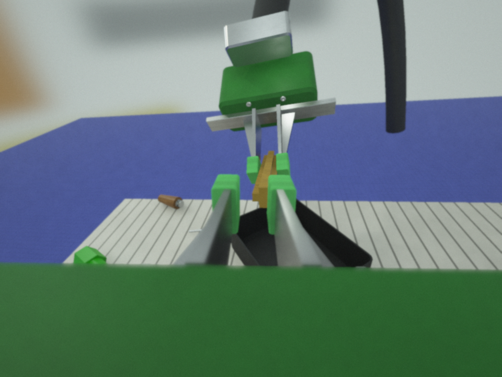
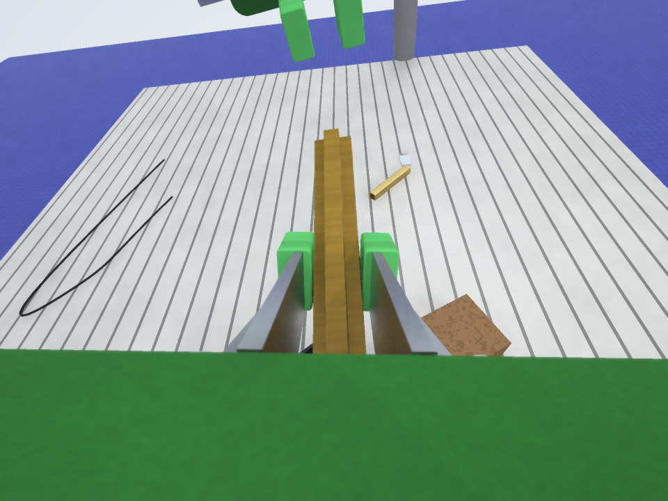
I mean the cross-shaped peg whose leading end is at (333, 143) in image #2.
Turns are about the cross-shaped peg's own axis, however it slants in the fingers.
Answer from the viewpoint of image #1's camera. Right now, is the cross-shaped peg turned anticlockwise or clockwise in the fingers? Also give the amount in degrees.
Clockwise, 8 deg
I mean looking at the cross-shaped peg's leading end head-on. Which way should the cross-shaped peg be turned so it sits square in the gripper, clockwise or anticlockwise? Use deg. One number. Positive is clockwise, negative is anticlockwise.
-8
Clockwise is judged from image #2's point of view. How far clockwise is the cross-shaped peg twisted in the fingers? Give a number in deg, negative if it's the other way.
-8
